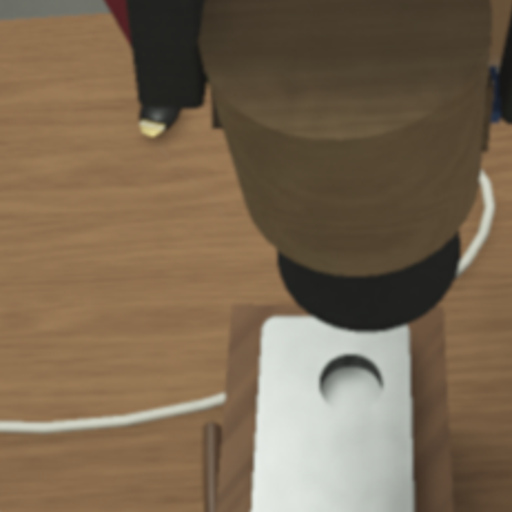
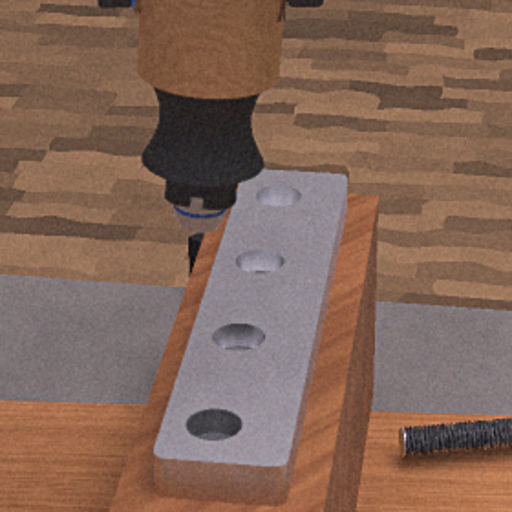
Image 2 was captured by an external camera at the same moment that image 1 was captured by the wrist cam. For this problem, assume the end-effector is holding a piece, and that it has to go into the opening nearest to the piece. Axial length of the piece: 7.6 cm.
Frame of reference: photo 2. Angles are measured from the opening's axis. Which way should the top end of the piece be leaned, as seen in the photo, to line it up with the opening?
Left

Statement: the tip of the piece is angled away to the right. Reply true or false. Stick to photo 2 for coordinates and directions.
false

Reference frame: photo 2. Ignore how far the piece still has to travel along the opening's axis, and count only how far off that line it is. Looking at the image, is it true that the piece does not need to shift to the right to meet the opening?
No

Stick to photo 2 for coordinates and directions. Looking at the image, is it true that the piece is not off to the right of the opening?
Yes

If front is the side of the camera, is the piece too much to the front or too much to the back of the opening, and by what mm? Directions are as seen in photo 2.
Too much to the back, 7 mm.
